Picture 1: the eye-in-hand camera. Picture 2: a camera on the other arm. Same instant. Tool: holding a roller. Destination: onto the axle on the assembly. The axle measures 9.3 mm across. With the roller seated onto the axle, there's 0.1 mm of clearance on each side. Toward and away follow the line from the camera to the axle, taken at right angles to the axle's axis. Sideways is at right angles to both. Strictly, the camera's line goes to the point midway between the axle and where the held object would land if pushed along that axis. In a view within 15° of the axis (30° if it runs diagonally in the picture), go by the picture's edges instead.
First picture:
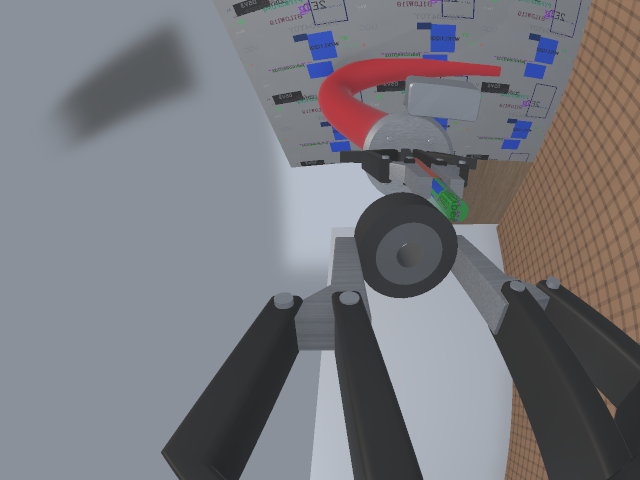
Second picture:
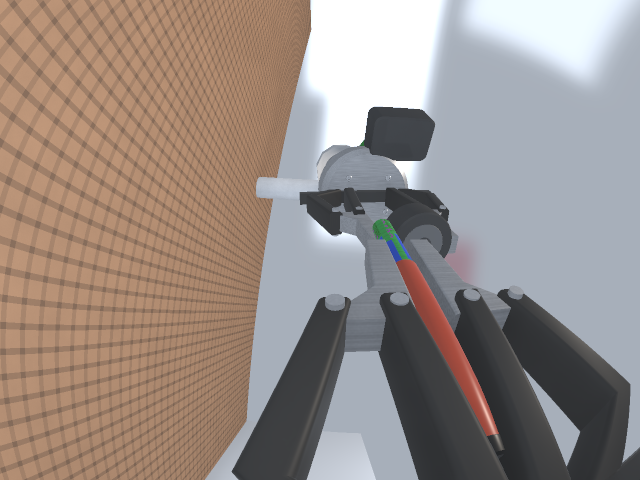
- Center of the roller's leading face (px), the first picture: (399, 236)
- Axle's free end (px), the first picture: (457, 211)
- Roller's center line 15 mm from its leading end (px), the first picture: (409, 254)
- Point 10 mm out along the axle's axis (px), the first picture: (465, 220)
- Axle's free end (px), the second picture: (382, 228)
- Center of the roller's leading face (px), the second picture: (423, 246)
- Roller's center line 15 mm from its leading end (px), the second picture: (411, 234)
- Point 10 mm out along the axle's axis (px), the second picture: (378, 220)
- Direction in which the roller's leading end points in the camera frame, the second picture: [0.13, 0.42, -0.90]
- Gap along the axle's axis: 2.4 mm
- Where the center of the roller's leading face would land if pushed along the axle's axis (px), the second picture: (424, 248)
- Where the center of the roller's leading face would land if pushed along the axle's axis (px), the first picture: (398, 233)
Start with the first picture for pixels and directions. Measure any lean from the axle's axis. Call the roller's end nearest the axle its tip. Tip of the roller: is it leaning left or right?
Left.
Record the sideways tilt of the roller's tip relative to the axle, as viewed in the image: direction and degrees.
Left, 7°
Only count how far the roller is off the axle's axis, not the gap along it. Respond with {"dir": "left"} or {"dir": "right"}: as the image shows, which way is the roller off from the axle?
{"dir": "left"}
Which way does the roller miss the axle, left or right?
left
